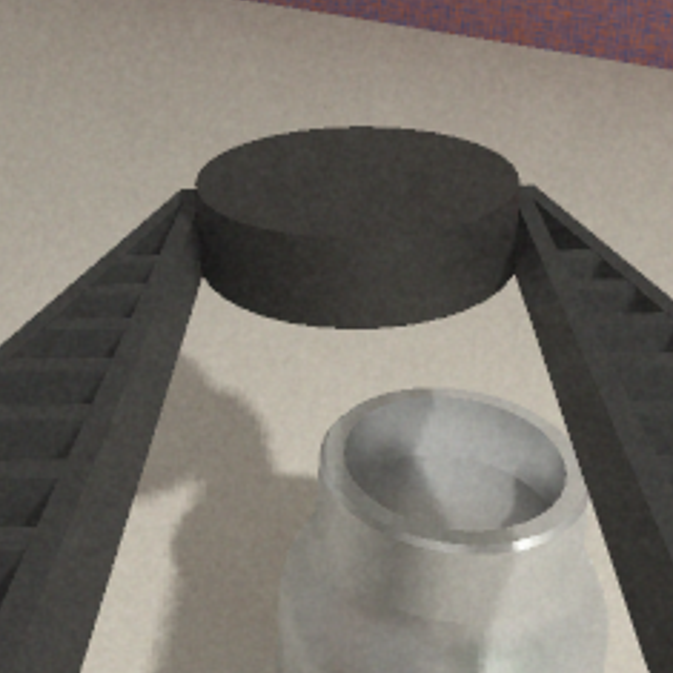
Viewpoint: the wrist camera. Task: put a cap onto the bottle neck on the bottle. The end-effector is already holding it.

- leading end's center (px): (358, 254)
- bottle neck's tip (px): (454, 456)
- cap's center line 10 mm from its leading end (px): (357, 196)
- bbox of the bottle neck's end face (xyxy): [325, 387, 586, 545]
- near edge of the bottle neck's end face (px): (455, 543)
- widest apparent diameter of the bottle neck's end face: 262 px
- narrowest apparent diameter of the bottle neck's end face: 154 px
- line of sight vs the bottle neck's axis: 56 degrees
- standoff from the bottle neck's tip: 37.4 mm
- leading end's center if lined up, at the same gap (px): (471, 257)
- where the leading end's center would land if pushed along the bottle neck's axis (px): (346, 455)
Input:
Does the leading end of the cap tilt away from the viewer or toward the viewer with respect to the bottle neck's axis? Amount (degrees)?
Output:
away, 1 degree
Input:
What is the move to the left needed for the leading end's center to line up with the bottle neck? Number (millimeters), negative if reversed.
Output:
-18.4
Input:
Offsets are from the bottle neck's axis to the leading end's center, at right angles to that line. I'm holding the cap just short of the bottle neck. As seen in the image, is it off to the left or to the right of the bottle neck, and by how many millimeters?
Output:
To the left, 18.4 mm
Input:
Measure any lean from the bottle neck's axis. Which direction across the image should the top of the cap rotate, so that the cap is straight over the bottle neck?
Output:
Right
